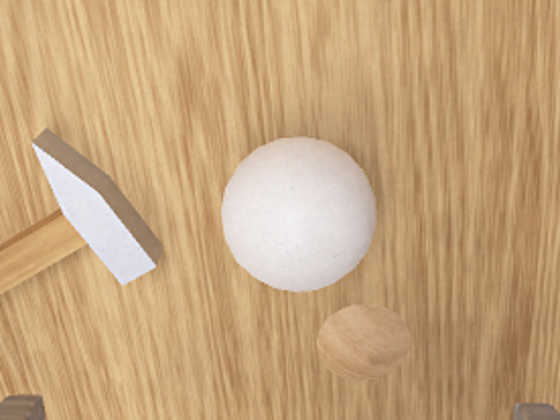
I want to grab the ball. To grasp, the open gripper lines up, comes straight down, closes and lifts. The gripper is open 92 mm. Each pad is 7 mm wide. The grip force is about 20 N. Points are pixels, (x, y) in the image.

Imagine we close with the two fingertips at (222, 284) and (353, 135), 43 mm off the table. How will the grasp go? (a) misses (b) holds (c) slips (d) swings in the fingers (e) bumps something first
b
